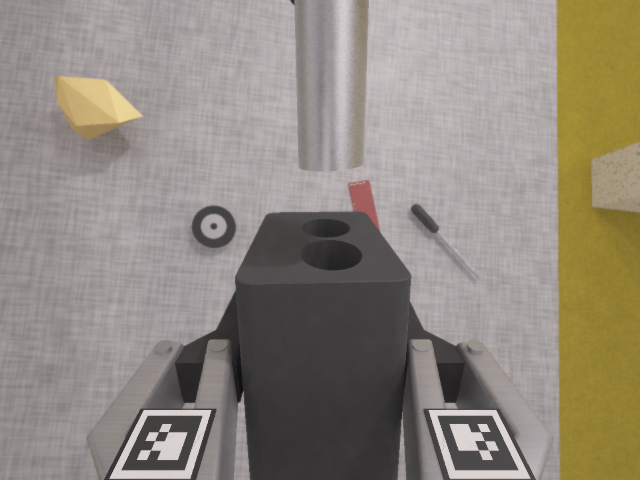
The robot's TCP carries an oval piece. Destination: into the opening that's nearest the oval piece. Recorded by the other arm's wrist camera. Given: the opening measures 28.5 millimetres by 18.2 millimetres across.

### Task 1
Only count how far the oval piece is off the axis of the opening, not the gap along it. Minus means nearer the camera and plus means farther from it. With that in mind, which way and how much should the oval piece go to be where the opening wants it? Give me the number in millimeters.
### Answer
+1.9 mm
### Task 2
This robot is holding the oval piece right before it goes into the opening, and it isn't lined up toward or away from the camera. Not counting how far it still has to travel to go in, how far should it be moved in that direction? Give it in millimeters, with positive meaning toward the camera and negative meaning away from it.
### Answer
-1.9 mm
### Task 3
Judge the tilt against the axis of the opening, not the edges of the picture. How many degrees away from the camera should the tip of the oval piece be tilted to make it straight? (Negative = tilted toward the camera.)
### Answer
-3°
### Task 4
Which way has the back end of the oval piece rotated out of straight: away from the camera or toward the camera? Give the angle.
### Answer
Toward the camera, 3°
